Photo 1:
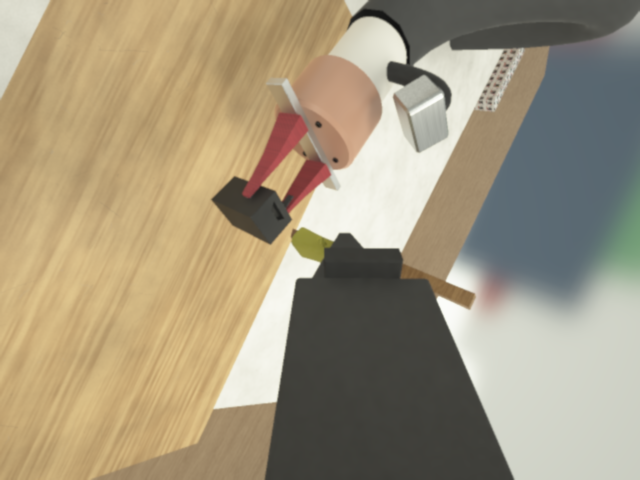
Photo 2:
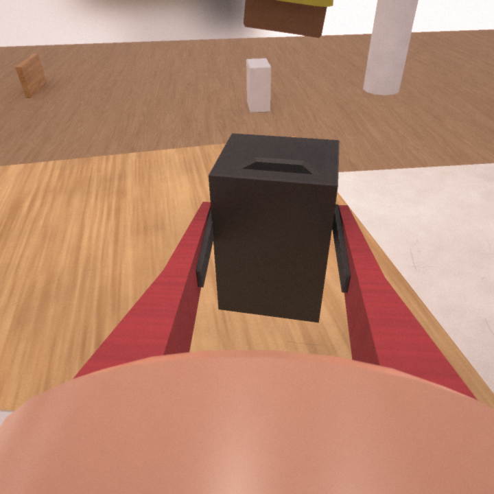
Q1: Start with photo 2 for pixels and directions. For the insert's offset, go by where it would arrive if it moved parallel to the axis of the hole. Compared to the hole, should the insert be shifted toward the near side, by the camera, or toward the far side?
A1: Toward the near side, 11.2 mm.
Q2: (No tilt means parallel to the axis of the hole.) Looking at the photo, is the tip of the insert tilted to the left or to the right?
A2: To the left.
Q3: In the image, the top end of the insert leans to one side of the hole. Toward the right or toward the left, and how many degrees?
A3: Toward the right, 7°
